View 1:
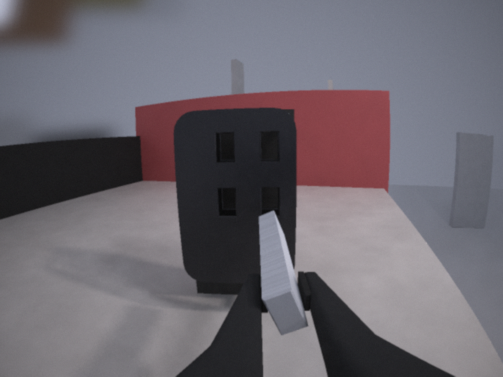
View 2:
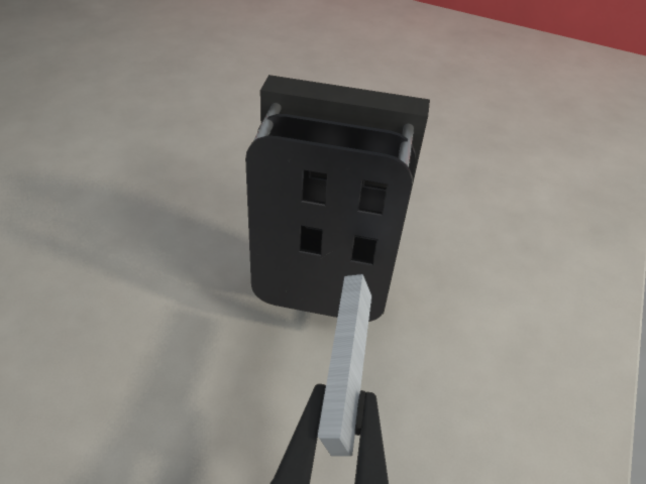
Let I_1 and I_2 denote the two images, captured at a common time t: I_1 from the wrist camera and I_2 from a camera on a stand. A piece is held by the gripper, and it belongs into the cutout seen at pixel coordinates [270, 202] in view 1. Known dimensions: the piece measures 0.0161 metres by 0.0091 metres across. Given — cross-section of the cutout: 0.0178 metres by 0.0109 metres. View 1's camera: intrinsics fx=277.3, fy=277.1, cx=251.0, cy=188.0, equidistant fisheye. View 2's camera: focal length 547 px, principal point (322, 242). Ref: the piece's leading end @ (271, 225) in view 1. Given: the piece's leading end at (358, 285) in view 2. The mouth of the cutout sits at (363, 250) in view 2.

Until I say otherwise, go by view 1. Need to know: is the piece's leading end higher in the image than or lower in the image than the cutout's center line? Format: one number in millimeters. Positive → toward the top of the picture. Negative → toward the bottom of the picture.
-10.5
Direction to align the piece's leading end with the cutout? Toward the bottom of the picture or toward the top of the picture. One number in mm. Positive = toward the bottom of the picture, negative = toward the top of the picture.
-10.5
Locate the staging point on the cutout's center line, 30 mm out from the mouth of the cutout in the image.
(271, 215)
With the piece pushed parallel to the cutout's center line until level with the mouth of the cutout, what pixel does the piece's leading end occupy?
(271, 218)
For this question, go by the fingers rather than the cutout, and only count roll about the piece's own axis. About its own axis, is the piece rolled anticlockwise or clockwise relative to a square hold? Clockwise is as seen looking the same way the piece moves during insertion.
Anticlockwise
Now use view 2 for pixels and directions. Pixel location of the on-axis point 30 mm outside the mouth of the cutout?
(354, 295)
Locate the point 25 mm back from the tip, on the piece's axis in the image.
(352, 326)
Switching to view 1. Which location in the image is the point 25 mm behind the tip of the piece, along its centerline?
(274, 242)
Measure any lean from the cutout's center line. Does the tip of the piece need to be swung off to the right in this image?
Yes.
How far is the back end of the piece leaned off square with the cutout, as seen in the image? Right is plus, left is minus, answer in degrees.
2.2°
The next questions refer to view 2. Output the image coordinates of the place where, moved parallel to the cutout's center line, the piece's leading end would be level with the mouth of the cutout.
(362, 265)
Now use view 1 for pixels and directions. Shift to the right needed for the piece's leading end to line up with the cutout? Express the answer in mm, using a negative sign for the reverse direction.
-0.7
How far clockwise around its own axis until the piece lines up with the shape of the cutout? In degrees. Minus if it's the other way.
22.1
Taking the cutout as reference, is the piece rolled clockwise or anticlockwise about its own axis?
Anticlockwise
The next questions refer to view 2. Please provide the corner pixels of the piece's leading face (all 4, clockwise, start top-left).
(346, 276), (362, 274), (370, 294), (354, 295)
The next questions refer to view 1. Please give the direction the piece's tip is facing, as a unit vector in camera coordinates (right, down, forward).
[0.01, -0.20, 0.98]
